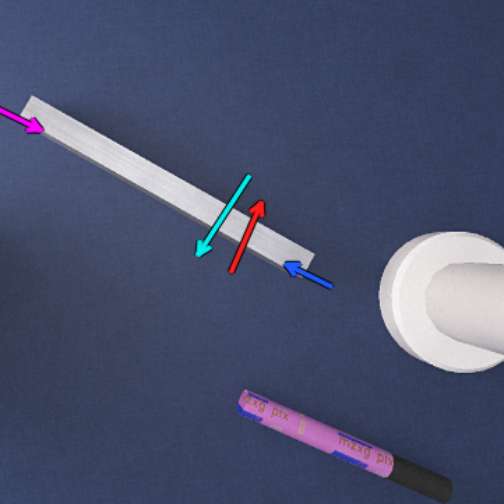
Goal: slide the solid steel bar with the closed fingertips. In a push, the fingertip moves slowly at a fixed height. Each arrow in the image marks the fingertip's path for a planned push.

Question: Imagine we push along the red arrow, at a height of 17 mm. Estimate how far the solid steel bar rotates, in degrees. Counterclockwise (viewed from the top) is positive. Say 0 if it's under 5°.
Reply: 18
